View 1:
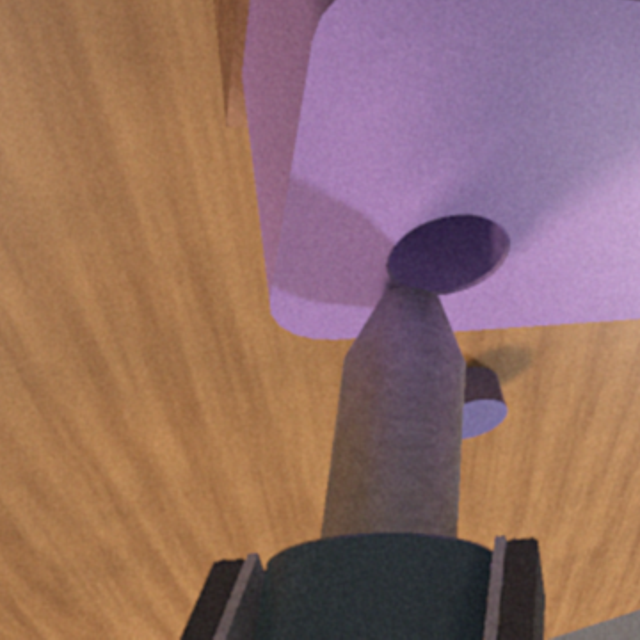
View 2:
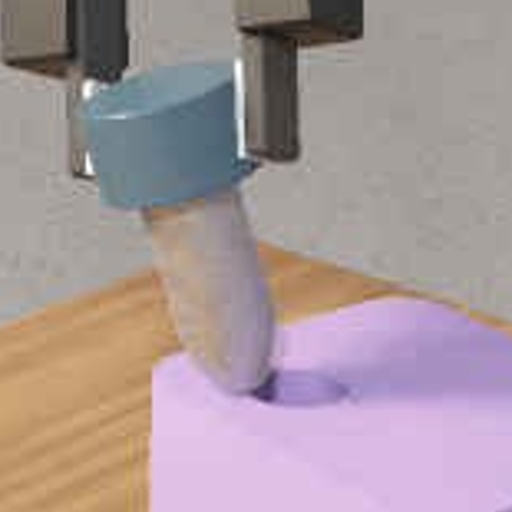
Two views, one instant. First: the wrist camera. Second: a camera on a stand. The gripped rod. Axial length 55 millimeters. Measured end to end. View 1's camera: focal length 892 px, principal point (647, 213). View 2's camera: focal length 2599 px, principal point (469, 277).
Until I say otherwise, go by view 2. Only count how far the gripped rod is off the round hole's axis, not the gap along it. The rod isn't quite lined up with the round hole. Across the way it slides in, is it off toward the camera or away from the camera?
toward
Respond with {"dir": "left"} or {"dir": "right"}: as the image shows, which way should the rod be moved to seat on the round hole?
{"dir": "right"}
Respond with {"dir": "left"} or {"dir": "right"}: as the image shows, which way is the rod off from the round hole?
{"dir": "left"}
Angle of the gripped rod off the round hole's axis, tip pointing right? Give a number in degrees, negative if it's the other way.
16.7
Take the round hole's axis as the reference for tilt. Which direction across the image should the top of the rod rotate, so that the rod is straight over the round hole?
Right
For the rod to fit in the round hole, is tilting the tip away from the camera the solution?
Yes
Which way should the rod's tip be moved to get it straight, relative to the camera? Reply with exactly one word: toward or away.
away
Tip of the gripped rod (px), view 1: (410, 301)
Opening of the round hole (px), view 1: (449, 256)
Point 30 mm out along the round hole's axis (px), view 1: (499, 430)
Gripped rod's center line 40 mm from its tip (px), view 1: (386, 577)
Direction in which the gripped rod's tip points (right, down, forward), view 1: [-0.07, -0.82, 0.56]
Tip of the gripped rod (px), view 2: (243, 382)
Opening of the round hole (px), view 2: (297, 386)
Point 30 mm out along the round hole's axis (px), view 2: (303, 227)
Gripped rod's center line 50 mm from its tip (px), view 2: (165, 114)
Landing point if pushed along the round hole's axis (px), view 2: (243, 390)
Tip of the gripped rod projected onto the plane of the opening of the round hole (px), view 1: (409, 294)
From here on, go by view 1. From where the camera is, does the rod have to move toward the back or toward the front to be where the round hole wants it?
front
